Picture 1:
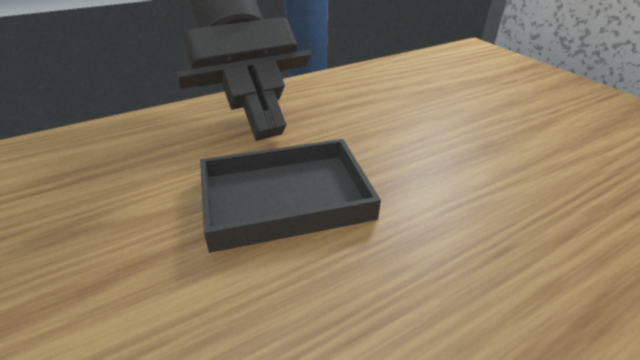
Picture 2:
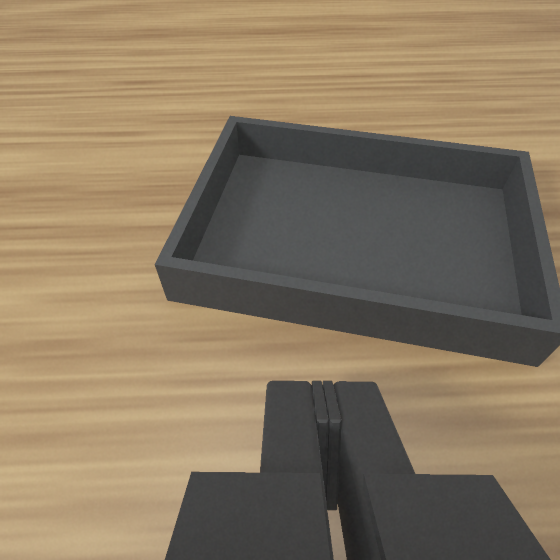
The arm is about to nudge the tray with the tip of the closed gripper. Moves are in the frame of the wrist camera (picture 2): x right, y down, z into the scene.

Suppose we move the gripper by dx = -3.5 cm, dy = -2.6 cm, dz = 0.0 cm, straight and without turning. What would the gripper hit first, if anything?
Nothing

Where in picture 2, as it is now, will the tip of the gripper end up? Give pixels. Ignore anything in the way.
(184, 316)

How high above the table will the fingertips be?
2.9 cm

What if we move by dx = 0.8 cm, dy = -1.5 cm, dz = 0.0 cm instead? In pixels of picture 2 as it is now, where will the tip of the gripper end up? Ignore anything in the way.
(351, 359)
